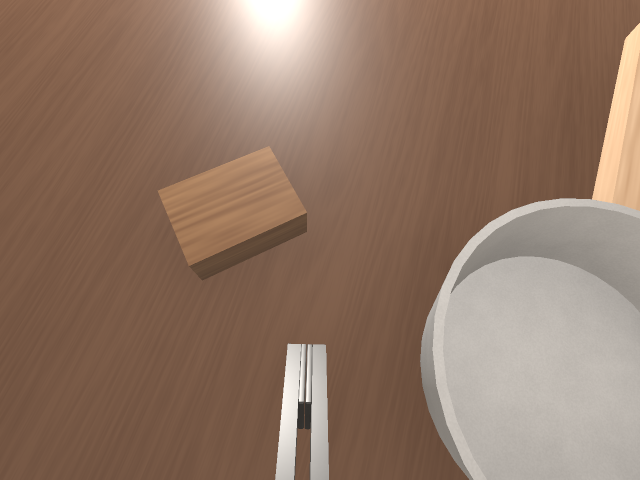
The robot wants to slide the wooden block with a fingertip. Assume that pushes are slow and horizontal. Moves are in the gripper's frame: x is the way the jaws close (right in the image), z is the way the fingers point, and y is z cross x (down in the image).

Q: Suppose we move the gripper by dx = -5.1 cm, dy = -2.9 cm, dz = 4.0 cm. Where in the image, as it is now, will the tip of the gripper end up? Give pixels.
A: (198, 242)

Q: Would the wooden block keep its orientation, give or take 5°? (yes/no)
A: no
